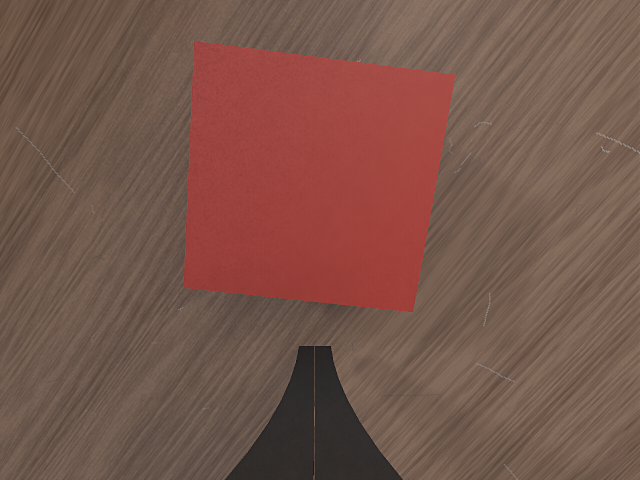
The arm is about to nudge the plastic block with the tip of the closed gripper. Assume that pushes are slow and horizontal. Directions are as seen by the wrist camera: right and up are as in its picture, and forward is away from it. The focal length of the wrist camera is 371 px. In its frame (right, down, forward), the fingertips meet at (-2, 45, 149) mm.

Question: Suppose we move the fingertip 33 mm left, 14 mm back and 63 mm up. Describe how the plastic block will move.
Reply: It slides, and turns clockwise by about 35° (seen from above).

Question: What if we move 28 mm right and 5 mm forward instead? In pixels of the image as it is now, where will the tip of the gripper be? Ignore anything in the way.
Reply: (382, 348)
